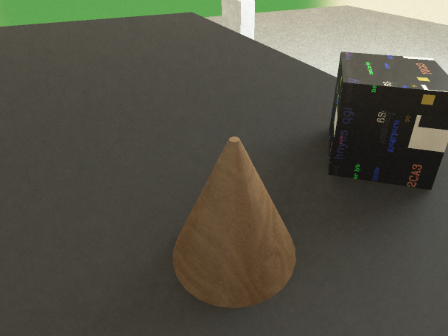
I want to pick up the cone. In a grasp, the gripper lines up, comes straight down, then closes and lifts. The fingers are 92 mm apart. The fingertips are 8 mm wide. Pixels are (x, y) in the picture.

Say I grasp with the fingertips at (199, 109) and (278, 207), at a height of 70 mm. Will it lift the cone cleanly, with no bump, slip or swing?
Yes
